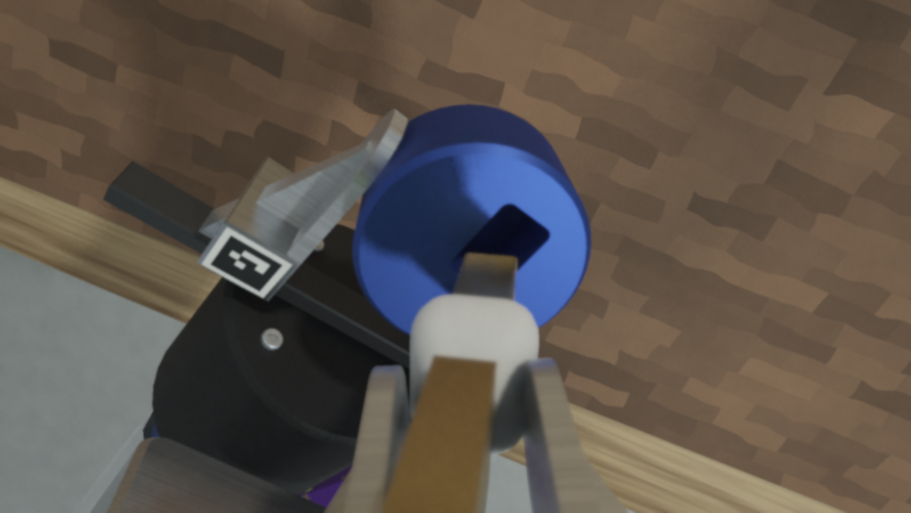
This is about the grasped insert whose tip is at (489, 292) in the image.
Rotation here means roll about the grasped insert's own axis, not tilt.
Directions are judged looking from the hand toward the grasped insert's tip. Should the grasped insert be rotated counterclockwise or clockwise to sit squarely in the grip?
Counterclockwise

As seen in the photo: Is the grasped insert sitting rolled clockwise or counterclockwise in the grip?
Clockwise

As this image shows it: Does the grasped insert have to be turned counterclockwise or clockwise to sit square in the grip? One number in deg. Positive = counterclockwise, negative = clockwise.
4

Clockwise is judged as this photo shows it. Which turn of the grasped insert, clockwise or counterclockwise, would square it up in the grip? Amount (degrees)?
Counterclockwise, 4°
